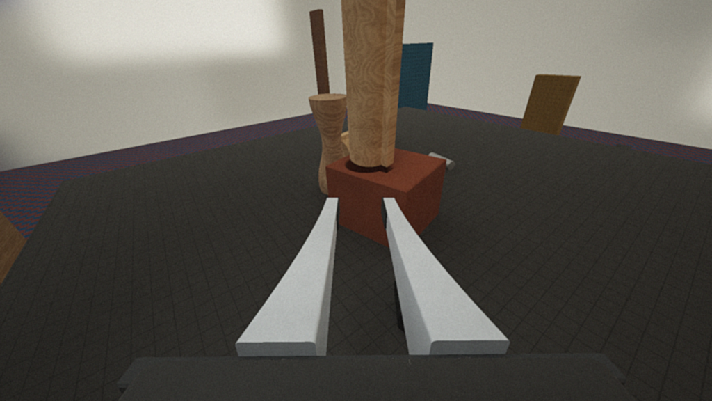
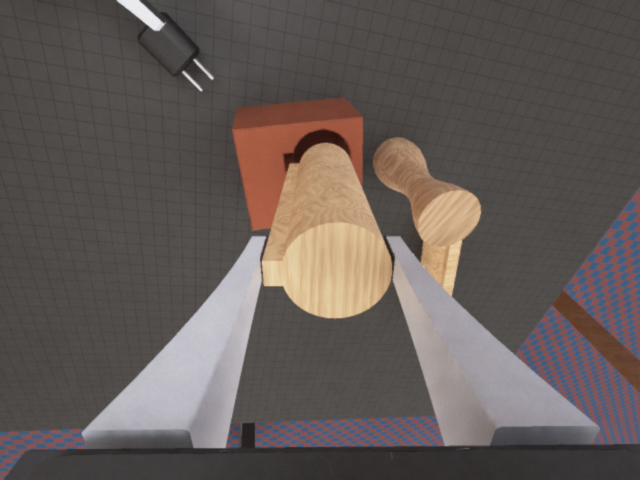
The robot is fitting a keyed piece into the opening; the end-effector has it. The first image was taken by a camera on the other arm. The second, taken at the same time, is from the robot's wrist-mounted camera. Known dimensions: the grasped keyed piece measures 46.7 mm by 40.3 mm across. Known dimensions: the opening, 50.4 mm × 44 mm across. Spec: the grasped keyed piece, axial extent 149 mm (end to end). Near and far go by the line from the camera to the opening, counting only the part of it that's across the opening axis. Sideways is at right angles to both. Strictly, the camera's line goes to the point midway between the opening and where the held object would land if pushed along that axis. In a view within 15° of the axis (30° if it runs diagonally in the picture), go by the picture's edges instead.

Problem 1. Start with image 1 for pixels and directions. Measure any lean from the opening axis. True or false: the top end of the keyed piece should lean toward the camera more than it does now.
False

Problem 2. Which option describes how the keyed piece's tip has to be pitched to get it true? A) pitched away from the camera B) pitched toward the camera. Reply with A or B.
B

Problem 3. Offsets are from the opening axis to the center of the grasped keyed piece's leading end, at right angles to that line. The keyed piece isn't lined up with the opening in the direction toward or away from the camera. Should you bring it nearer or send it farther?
Nearer

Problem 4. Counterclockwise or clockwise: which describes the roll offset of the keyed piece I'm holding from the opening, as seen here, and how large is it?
Clockwise, 4°.

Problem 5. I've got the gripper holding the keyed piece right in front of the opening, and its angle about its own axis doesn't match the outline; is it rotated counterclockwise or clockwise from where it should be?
It's rotated 4° clockwise from where it should be.

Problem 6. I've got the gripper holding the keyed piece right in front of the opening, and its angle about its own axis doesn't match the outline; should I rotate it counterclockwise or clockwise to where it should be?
Rotate it 4° counterclockwise.

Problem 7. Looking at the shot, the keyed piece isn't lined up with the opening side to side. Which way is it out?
Right

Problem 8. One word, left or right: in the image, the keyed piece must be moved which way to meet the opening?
left
